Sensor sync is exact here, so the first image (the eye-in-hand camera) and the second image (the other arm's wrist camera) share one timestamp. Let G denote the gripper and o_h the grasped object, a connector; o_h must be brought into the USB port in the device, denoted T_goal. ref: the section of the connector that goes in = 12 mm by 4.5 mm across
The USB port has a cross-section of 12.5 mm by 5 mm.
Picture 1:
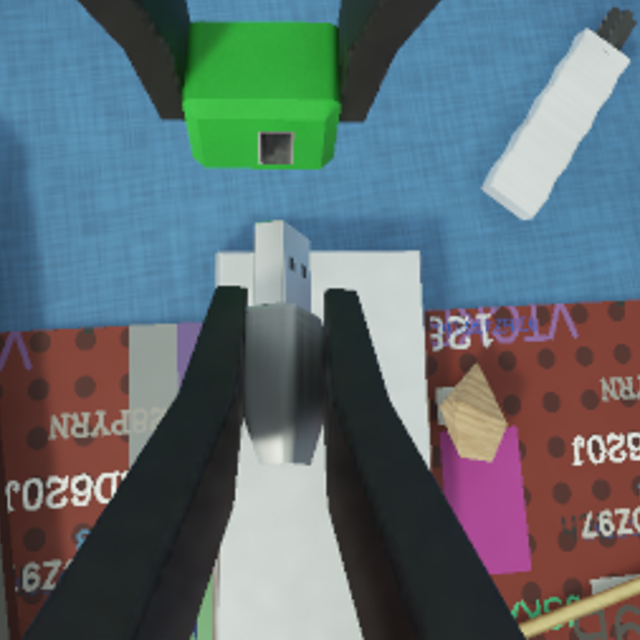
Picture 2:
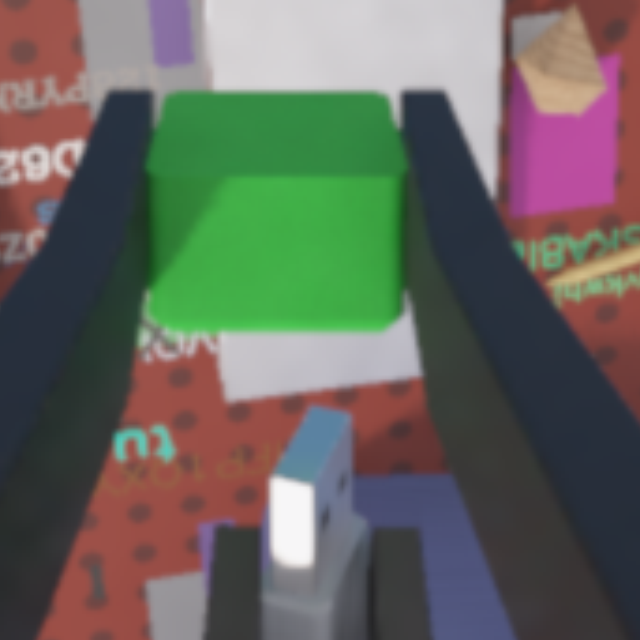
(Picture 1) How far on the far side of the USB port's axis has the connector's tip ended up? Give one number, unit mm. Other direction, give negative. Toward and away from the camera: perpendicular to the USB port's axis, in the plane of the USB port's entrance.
-3.6

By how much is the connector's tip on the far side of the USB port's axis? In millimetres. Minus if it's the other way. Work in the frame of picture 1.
-3.6
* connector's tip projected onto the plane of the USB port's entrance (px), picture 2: (312, 297)
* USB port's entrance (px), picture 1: (275, 148)
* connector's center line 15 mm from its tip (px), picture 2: (314, 578)

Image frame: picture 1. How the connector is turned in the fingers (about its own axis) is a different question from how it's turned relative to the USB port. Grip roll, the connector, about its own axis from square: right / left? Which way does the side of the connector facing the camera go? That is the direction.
left
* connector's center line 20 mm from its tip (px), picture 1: (284, 371)
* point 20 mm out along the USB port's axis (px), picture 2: (298, 468)

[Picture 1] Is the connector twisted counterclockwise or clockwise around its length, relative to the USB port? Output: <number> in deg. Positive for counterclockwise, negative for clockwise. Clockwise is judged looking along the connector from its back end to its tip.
21
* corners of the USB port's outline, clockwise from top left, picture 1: (259, 131), (292, 132), (291, 163), (260, 163)
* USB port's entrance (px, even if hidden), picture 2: (298, 280)

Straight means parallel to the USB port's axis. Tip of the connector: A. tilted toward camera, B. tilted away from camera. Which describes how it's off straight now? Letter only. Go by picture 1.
A

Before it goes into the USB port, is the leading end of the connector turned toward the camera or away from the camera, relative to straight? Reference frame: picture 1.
toward
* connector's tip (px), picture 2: (312, 442)
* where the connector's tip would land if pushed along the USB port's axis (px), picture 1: (284, 139)
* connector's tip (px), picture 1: (283, 231)

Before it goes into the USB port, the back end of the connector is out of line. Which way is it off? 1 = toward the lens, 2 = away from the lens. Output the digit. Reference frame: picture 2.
2
